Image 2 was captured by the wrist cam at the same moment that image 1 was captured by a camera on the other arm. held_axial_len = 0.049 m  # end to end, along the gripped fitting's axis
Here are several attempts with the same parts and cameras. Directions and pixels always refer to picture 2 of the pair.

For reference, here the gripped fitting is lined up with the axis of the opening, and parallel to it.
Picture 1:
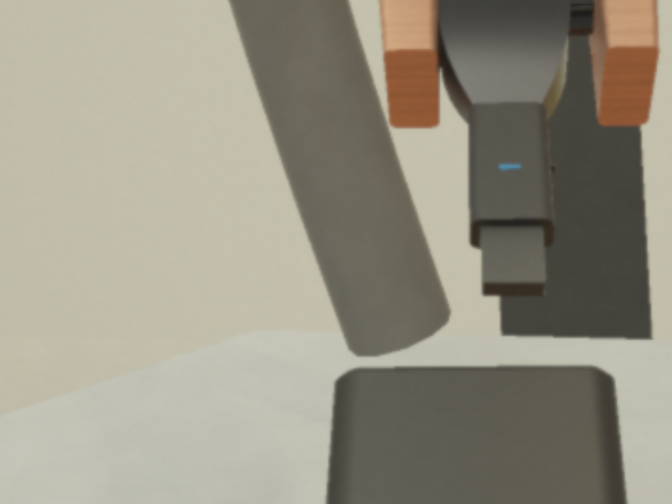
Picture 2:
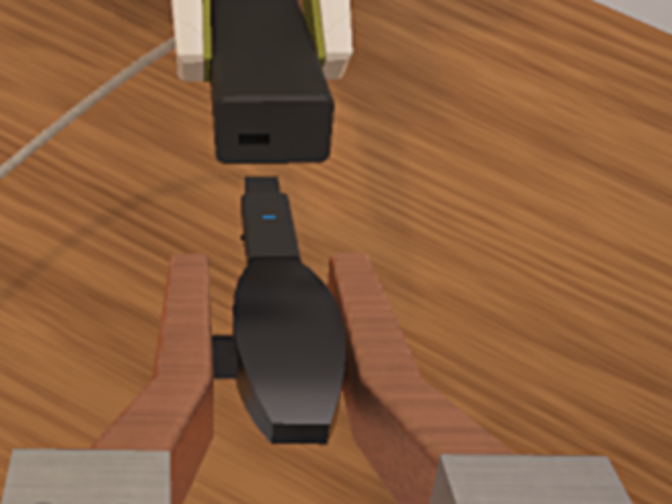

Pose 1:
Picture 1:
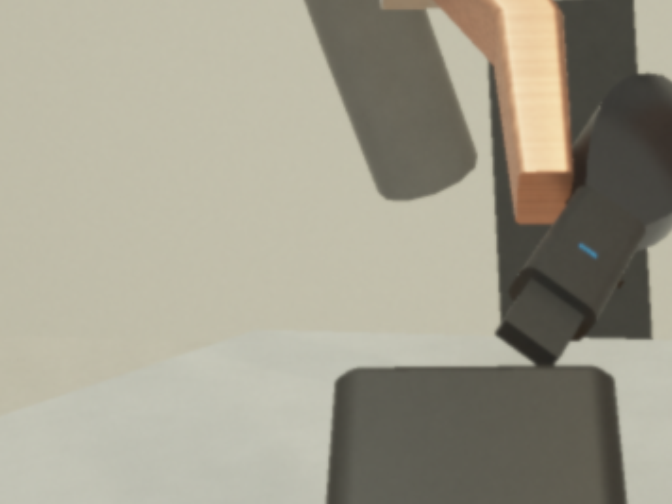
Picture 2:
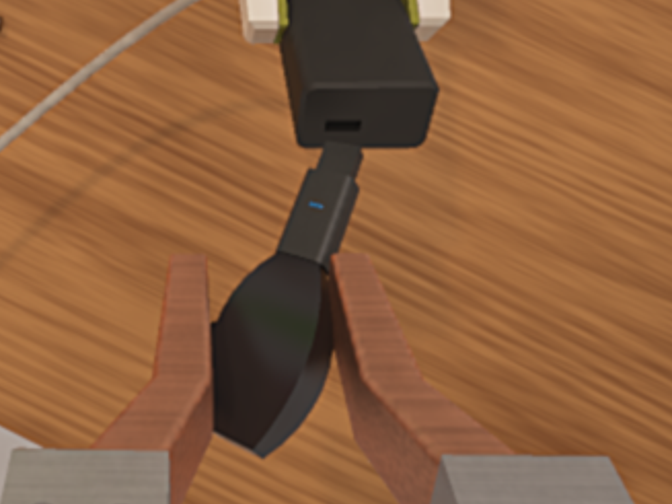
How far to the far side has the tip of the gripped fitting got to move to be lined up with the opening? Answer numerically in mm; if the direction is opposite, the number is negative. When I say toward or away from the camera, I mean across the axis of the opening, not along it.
1.4
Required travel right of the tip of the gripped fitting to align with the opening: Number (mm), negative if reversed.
0.5
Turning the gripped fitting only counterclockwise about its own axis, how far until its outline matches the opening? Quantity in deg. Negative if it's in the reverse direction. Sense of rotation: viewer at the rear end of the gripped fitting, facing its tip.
-22
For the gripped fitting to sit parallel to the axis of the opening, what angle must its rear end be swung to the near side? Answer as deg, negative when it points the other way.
11
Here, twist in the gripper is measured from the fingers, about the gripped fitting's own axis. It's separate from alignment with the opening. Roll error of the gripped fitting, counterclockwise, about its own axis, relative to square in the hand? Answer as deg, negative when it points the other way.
27
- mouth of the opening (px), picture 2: (342, 125)

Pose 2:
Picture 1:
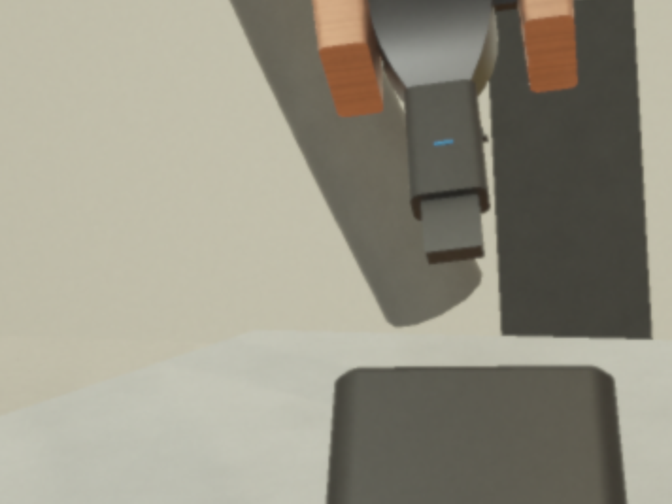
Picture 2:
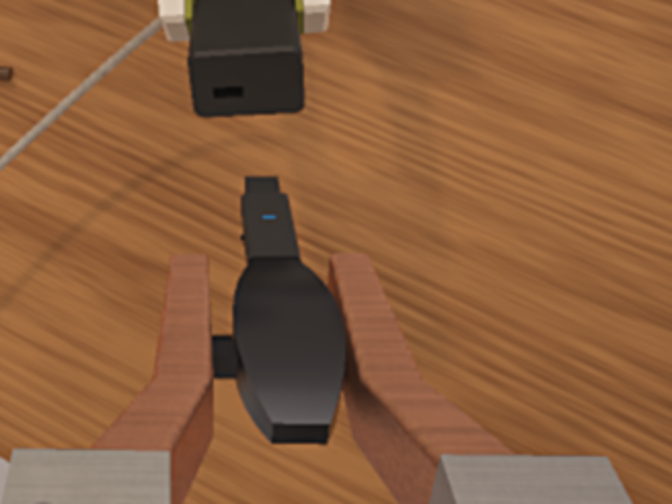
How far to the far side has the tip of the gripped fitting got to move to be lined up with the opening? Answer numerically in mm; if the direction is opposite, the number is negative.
-5.6
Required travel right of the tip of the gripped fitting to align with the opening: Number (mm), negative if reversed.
-6.1
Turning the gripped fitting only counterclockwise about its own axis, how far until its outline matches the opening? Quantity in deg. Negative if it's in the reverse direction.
6
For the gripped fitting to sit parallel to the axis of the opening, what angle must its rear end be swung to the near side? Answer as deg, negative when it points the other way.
-2
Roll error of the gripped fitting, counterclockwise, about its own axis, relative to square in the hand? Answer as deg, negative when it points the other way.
0
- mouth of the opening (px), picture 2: (228, 92)

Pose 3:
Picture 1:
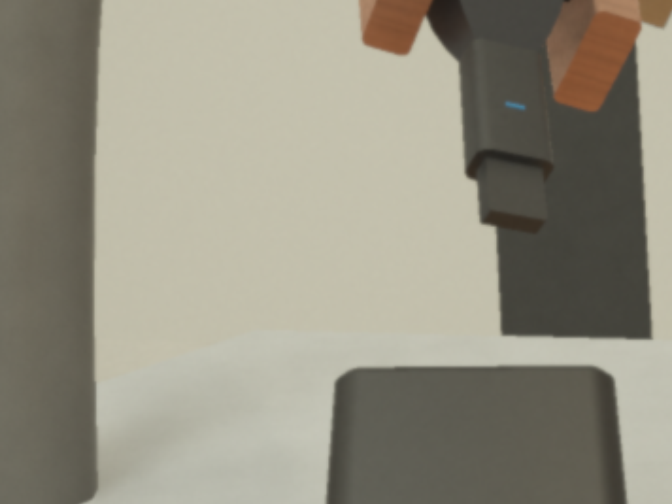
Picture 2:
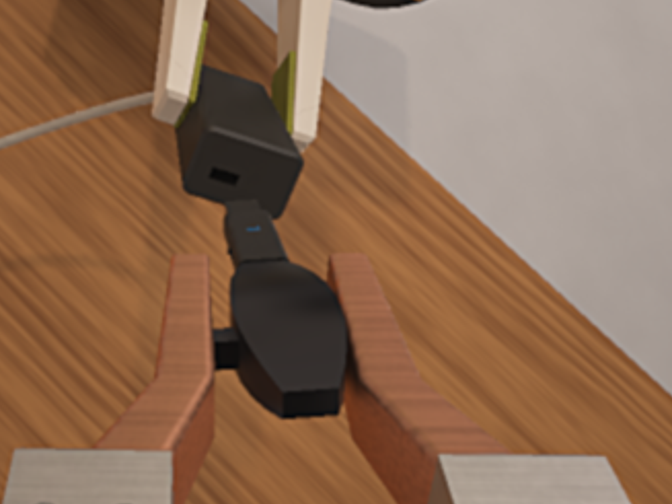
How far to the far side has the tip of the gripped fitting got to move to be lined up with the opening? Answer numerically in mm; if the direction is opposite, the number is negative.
2.5
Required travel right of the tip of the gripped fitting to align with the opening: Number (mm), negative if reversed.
-1.6
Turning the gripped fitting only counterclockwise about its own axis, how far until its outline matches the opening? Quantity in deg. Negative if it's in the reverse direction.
-21
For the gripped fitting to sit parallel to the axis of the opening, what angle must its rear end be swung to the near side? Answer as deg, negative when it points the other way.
1
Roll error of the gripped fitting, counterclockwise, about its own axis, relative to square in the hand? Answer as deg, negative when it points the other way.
0
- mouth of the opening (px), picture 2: (224, 176)

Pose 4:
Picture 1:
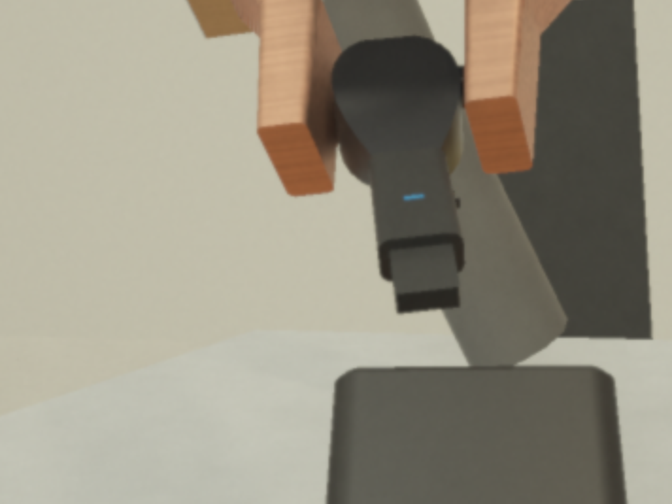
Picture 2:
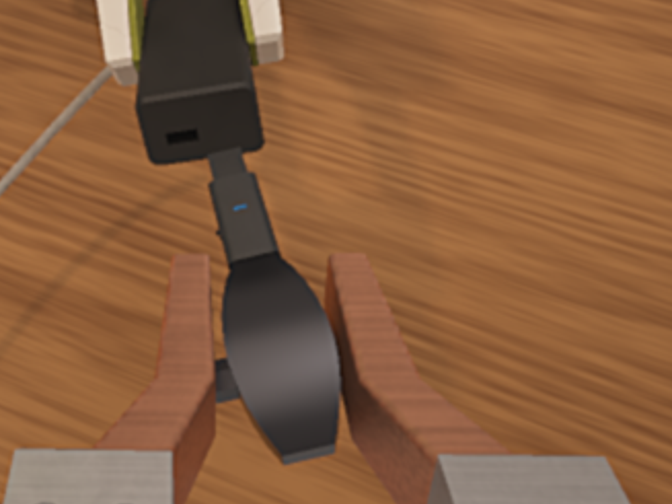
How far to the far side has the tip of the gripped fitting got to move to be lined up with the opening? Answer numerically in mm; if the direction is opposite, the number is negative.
3.3
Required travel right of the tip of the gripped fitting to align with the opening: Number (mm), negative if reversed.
-7.7
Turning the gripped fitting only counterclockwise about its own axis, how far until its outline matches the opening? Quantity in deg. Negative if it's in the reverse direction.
0
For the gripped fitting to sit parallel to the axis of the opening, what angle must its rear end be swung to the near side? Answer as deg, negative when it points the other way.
17
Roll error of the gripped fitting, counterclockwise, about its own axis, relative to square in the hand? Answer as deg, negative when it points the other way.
8
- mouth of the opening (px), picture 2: (182, 137)

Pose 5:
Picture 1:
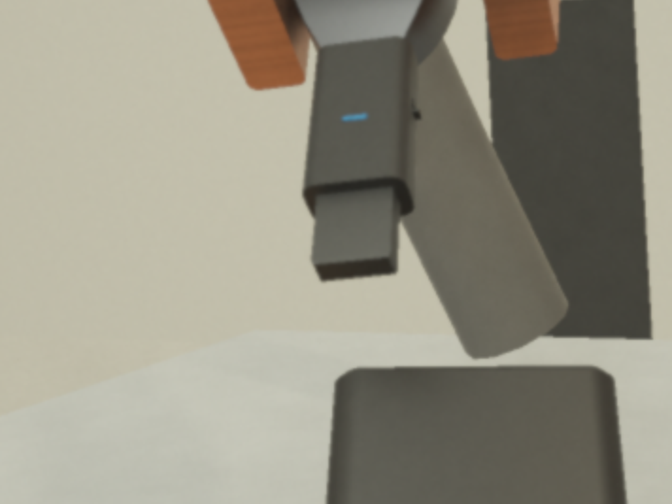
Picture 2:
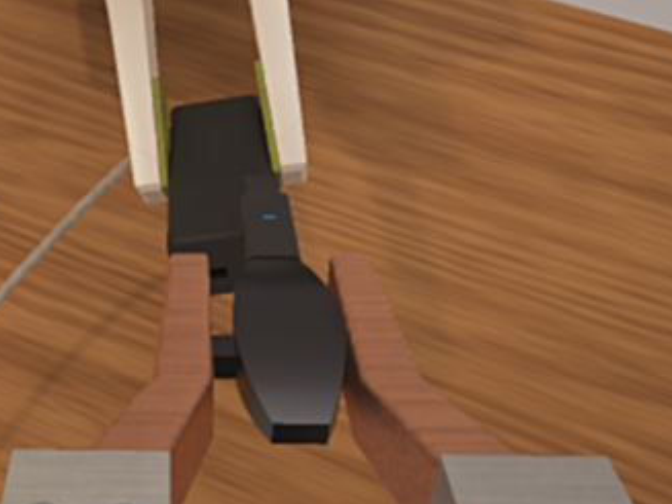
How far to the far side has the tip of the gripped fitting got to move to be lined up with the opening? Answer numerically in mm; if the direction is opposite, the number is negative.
23.4
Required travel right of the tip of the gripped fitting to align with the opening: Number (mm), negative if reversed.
-11.1
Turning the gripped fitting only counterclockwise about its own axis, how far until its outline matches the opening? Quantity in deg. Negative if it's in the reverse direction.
9
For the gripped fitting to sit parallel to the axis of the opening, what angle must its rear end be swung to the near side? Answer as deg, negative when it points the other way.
0
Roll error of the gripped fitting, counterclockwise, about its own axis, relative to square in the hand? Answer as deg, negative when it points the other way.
0
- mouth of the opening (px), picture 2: (211, 274)
